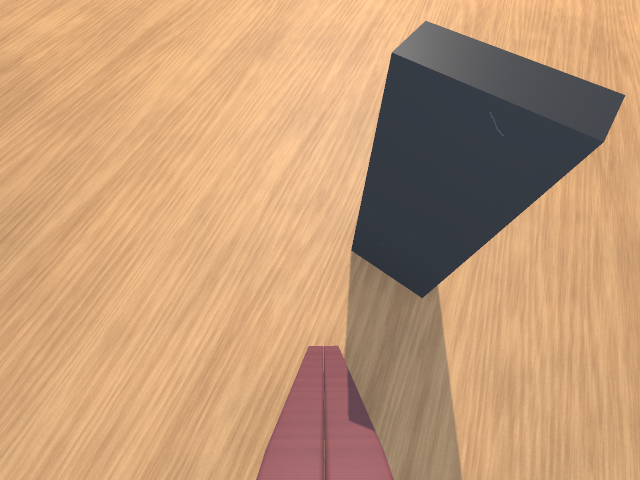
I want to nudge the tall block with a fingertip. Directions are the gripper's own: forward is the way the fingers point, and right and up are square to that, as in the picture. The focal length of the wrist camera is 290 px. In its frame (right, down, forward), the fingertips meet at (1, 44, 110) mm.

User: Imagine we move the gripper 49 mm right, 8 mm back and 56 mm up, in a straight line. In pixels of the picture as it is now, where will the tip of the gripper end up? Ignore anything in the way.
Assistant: (499, 220)

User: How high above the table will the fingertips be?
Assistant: 52 mm

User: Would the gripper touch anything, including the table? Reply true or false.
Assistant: true

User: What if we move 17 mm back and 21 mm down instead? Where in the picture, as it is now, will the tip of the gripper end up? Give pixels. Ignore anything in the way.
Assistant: (324, 438)

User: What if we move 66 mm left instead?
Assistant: (149, 357)
